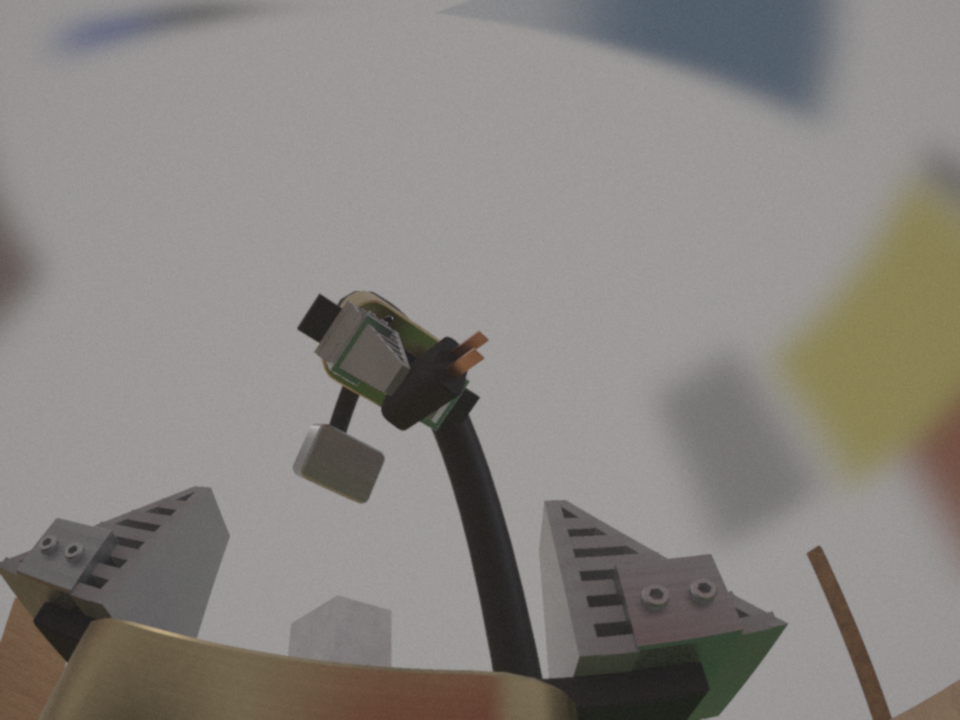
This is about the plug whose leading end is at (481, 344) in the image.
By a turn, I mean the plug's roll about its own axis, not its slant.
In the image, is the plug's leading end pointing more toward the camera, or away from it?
Toward

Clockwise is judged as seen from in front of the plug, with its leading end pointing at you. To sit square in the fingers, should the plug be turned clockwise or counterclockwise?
Counterclockwise

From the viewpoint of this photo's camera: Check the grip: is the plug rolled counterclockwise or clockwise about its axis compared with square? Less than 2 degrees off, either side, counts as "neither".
Clockwise
